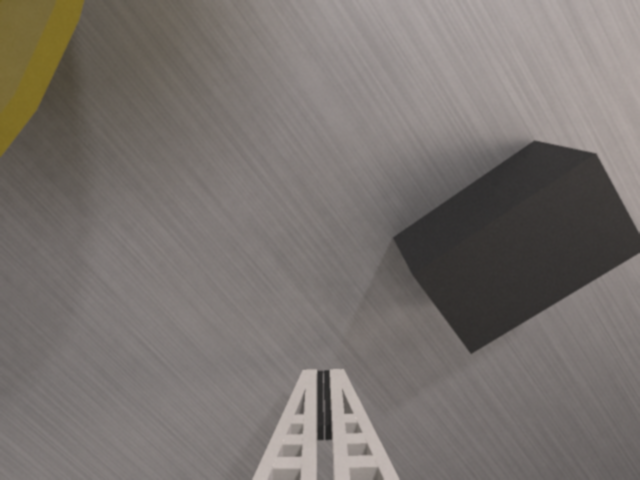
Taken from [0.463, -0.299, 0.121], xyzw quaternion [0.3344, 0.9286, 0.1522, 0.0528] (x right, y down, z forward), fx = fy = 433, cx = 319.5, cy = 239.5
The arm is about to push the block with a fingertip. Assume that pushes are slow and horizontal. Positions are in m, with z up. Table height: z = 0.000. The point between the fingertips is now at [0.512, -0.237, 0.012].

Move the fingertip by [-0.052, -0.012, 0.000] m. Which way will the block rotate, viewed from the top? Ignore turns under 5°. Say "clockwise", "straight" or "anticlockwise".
clockwise
